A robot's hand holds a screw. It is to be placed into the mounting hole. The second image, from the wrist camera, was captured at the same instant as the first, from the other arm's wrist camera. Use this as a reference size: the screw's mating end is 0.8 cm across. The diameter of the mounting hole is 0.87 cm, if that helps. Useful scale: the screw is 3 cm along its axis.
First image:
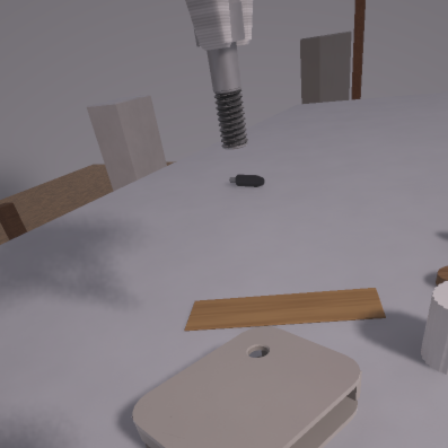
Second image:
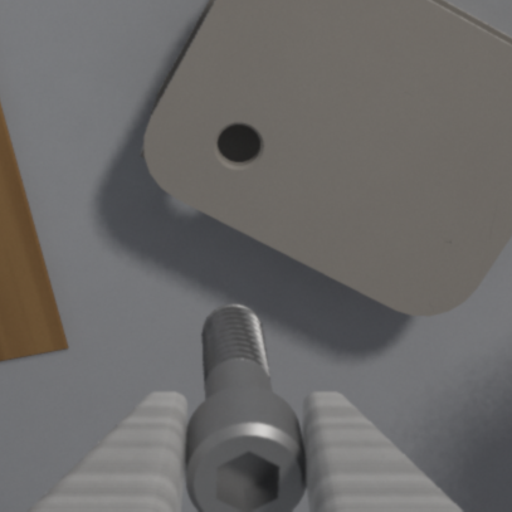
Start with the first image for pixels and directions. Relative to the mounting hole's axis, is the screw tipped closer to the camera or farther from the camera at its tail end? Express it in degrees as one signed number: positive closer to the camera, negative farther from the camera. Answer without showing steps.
4

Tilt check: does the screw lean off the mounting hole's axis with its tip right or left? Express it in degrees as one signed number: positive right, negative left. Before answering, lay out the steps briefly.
Tip at (235, 145)
20 mm back along its center line: (222, 55)
If it were straight, that would be at (223, 55)
The difference has a component of 1.1 px left
At about 3.87 px/mm, that's 1.1 / 3.87 = 0.3 mm
Its tail end leans asin(0.3 / 20) = 1° that way, so its tip points right
Final answer: 1

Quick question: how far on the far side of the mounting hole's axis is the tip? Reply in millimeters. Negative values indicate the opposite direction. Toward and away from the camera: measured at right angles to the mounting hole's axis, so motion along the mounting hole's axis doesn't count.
0.0

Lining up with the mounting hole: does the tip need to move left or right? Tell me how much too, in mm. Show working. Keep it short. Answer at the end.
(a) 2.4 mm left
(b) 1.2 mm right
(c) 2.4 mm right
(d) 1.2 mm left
Tip at (235, 145), mounting hole at (258, 350)
Gap along the axis ≈ 72.6 mm
Pushed straight in, it lands at (260, 350)
Its miss has a component of 3.0 px right
Scale that way ≈ 2.4 px/mm
Offset = 3.0 / 2.4 = 1.2 mm
Final answer: d
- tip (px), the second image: (232, 330)
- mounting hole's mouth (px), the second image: (238, 146)
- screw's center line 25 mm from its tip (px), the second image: (244, 452)
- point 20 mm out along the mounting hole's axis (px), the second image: (238, 184)
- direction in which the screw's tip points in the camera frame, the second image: [-0.06, -0.23, 0.97]
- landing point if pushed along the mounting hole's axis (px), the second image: (236, 140)

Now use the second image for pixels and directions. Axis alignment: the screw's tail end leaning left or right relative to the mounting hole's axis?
right

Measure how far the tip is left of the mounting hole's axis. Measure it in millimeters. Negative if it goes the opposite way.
0.4

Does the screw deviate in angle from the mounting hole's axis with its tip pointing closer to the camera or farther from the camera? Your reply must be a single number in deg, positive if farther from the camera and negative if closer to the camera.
1
